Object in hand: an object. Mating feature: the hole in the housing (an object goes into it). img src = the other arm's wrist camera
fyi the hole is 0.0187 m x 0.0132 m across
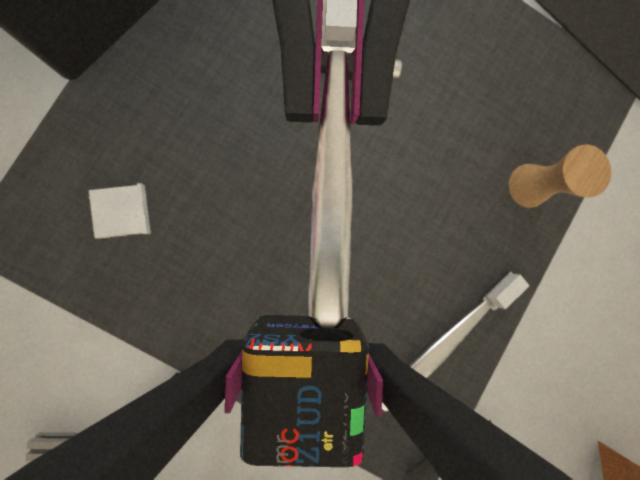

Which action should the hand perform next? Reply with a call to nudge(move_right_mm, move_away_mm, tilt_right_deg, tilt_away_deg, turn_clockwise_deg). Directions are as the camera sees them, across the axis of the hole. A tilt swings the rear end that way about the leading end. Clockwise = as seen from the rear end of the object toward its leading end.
nudge(0.0, 0.0, 0, 0, 0)
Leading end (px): (327, 326)
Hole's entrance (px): (326, 334)
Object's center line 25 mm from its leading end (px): (329, 254)
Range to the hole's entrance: 13.0 cm
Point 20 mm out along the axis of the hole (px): (329, 277)
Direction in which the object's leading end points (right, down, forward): [-0.04, 1.00, 0.07]
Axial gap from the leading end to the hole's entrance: 3.0 mm
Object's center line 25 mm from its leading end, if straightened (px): (329, 254)
